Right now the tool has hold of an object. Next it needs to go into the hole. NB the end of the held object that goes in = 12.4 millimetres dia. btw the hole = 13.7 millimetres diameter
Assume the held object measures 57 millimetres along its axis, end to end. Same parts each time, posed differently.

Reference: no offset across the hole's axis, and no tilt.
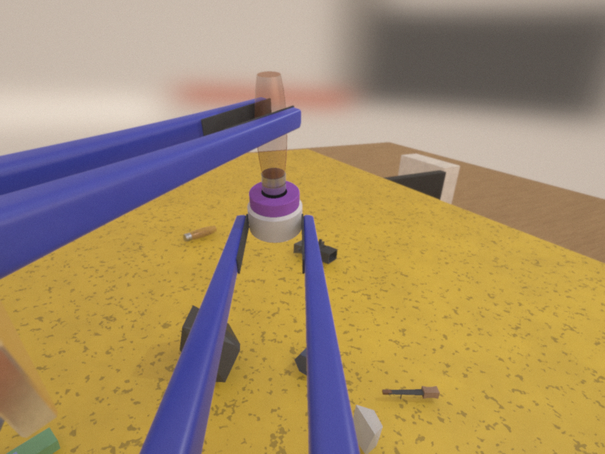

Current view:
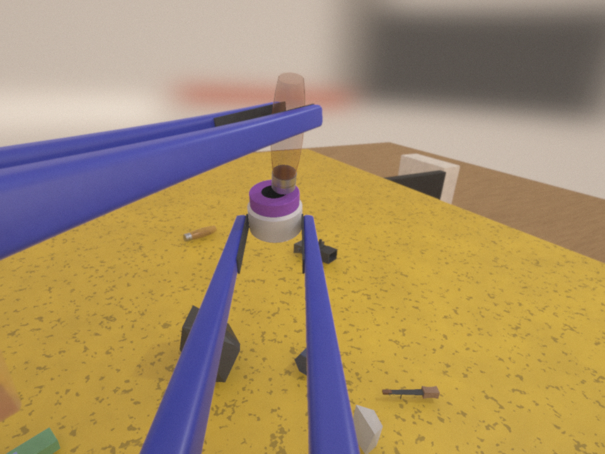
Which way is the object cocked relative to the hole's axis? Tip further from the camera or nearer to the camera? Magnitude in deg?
11° further
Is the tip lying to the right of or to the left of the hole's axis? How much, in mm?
4.8 mm right
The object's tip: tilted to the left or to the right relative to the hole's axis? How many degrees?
4° left
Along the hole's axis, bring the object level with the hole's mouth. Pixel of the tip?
[283, 193]

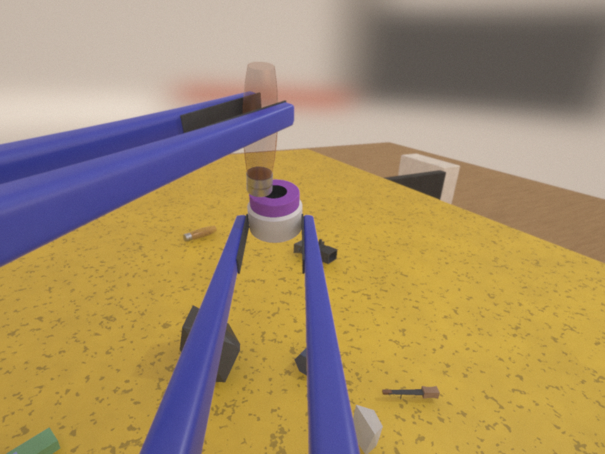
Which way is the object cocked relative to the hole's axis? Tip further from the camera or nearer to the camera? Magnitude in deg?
4° further
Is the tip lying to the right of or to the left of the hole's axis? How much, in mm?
7.4 mm left
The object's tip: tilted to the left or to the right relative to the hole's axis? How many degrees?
4° left
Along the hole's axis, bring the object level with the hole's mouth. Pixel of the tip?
[260, 205]

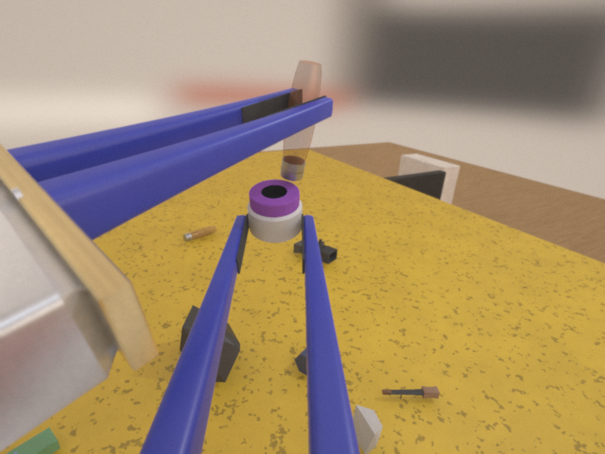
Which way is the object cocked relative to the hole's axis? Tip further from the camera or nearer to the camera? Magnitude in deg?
4° nearer
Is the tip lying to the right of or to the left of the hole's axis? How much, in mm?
9.3 mm right
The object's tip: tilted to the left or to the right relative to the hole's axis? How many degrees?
10° left
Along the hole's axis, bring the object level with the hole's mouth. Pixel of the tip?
[291, 182]

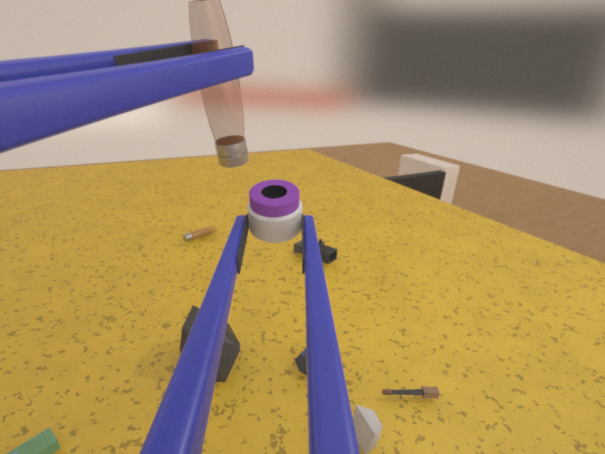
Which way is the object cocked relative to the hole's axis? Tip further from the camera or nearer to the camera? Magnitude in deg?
5° nearer
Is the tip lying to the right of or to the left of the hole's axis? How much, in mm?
17.3 mm left
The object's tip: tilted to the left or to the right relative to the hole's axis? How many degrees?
4° right
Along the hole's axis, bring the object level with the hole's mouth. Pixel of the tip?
[241, 221]
